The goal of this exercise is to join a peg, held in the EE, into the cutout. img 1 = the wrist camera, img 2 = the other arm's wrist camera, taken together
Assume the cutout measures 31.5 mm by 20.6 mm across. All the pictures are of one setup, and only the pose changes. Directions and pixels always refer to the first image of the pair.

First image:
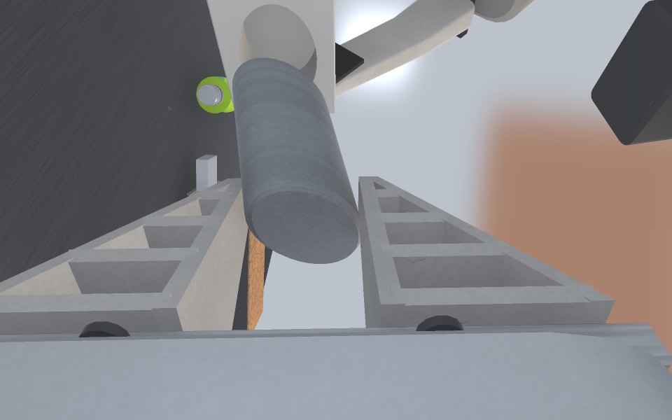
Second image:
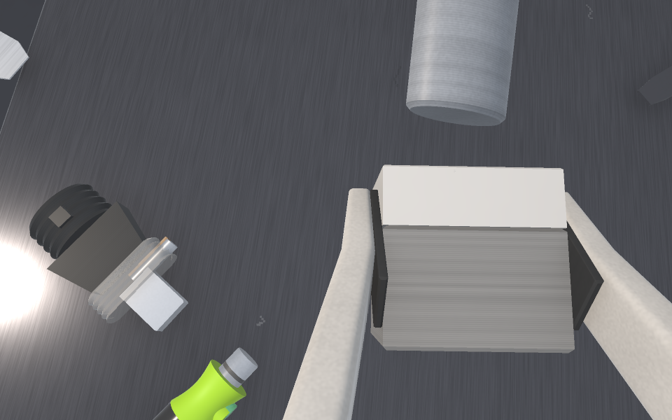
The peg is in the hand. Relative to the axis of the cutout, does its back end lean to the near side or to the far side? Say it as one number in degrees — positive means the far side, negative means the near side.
-7

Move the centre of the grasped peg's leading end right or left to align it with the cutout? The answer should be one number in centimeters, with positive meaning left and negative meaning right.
0.2

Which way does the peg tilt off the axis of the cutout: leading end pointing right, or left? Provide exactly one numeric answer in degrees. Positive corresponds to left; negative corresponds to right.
10
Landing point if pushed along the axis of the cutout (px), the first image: [285, 58]

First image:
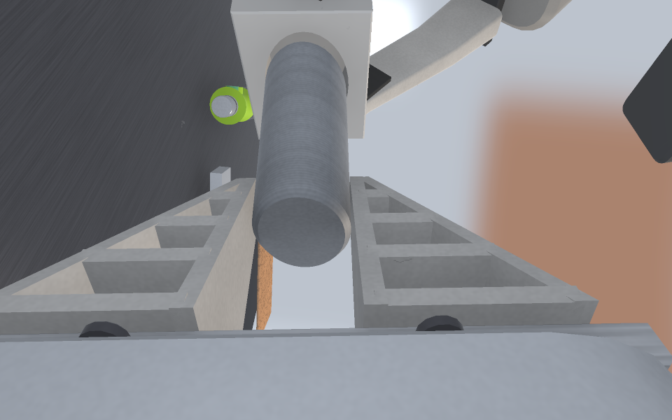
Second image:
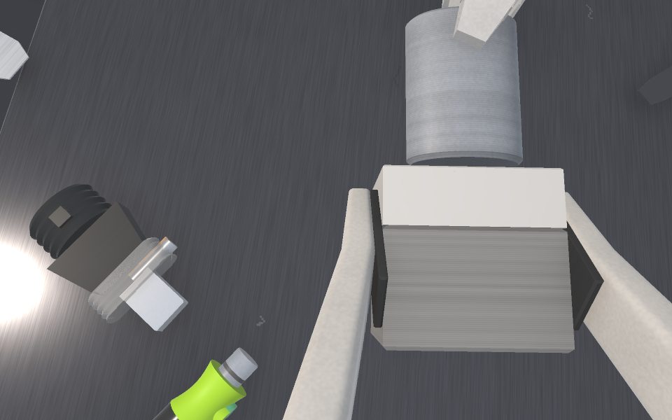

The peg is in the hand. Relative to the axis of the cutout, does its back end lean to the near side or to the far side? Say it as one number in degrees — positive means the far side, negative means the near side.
0

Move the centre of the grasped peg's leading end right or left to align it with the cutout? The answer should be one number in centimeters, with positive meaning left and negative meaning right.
0.0

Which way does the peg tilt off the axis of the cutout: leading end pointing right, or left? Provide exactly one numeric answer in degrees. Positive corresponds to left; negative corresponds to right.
0

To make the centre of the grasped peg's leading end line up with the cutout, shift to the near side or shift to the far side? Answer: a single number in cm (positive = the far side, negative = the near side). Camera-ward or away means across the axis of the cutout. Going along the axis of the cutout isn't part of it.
0.2
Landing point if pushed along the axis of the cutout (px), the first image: [306, 78]

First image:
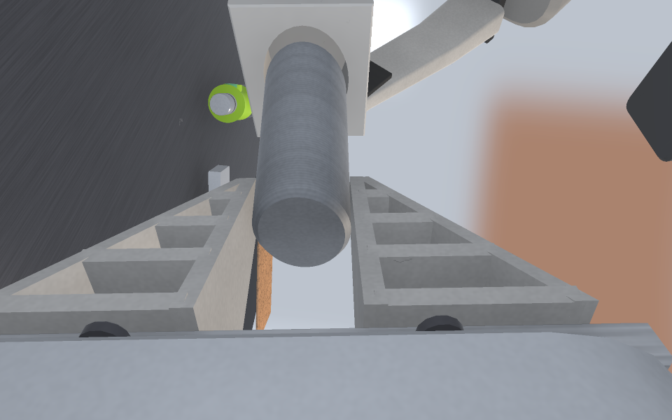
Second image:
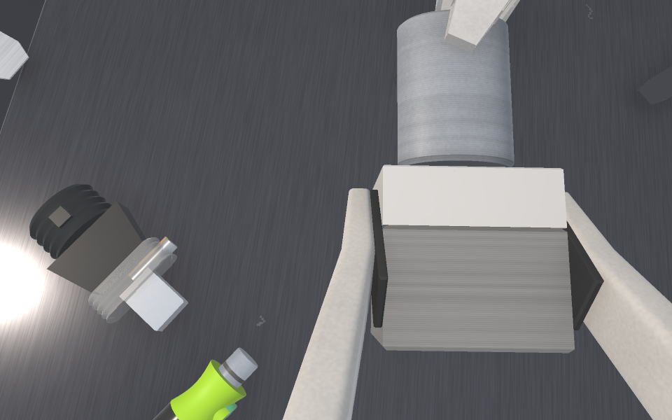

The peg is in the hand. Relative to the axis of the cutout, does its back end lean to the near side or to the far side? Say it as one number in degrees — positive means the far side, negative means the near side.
0

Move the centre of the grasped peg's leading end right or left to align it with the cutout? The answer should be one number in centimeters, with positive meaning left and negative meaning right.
0.0

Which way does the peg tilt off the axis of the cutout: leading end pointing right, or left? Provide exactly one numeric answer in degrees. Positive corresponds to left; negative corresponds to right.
0

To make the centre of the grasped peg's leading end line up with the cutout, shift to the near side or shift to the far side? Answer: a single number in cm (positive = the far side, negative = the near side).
0.0
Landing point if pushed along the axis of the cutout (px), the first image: [306, 81]

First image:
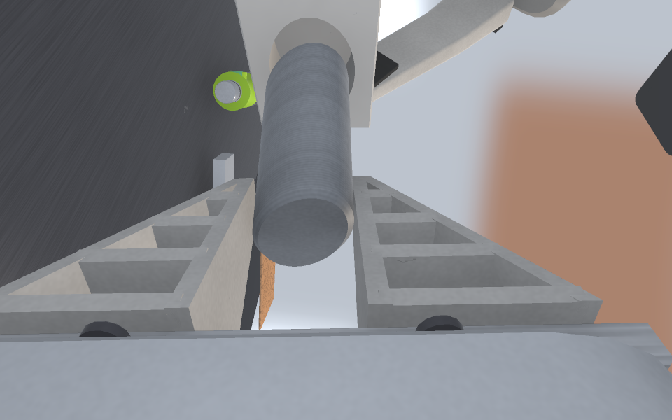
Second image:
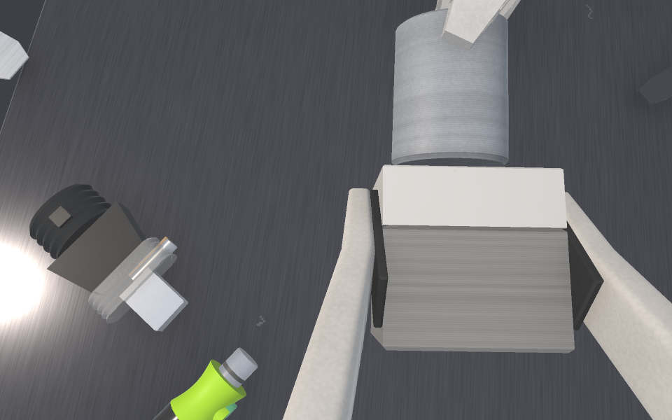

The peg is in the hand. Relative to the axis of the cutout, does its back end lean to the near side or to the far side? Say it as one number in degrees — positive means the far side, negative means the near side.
-2

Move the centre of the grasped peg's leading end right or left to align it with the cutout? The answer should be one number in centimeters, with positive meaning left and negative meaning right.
-0.1

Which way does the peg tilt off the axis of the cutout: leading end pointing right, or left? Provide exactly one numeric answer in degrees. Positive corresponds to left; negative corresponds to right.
1

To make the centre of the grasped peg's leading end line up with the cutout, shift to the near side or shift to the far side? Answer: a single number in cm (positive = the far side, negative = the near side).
-0.2
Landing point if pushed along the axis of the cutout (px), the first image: [306, 77]

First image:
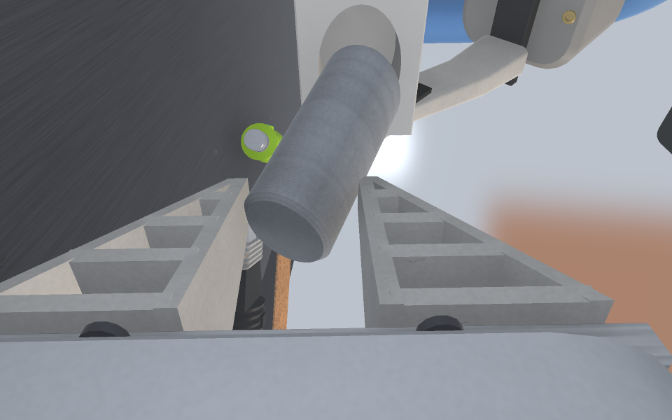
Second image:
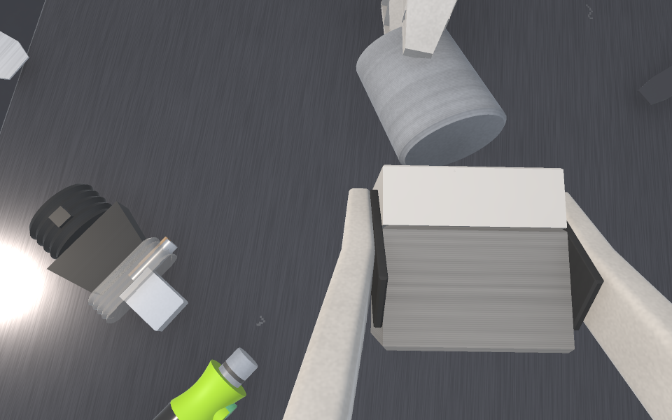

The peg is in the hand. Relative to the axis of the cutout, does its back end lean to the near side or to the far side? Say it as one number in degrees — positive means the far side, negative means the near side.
15

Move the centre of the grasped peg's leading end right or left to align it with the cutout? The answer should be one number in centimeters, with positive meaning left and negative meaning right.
0.0

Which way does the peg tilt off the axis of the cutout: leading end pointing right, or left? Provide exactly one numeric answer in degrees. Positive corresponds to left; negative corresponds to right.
-26

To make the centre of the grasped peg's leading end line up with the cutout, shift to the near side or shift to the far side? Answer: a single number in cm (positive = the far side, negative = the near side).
0.0
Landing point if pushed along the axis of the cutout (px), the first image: [359, 69]
